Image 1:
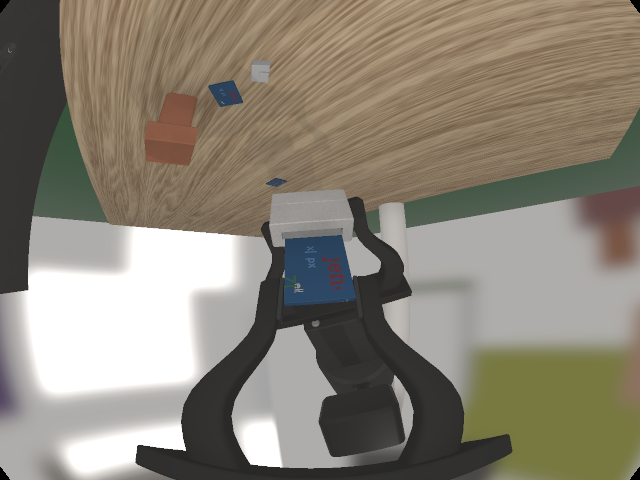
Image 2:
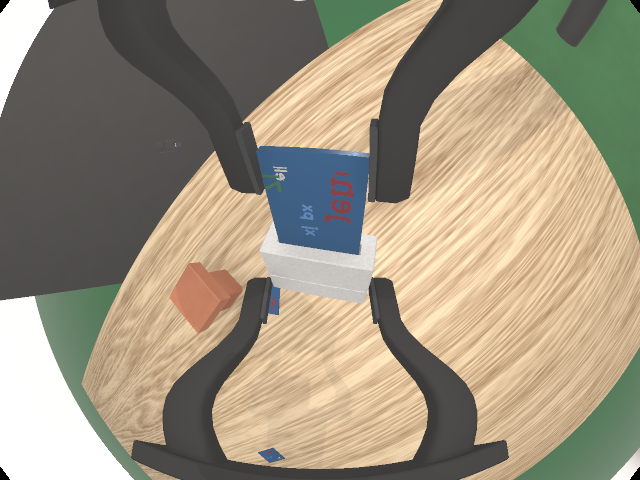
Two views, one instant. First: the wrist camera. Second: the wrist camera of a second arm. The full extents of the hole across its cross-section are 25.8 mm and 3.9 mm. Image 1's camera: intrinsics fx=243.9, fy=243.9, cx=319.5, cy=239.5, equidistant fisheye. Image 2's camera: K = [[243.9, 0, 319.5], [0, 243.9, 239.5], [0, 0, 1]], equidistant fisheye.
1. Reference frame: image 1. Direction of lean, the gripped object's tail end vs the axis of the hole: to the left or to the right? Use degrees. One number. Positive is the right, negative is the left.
-1
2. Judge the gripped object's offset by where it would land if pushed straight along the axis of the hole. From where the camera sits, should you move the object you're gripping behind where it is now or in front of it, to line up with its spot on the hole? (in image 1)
In front
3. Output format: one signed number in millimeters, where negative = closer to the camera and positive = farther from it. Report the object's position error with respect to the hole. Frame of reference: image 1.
2
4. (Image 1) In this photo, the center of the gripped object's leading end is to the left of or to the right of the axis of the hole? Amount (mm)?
0 mm
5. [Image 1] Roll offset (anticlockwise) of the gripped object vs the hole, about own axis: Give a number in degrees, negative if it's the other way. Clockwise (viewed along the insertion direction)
0
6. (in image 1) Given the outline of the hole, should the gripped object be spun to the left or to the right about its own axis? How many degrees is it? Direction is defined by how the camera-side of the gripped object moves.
0°
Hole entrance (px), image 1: (312, 233)
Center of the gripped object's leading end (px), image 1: (313, 238)
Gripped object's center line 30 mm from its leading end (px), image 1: (319, 297)
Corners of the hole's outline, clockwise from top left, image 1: (281, 232), (342, 227), (342, 234), (282, 239)
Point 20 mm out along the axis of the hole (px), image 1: (316, 270)
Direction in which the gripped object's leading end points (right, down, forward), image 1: [-0.09, -0.67, 0.74]
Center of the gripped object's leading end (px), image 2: (318, 246)
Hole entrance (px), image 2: (318, 243)
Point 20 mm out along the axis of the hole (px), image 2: (315, 192)
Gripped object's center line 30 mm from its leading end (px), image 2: (311, 158)
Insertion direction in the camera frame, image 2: [0.04, 0.62, 0.78]
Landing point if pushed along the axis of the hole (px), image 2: (318, 248)
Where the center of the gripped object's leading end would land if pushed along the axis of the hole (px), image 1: (313, 236)
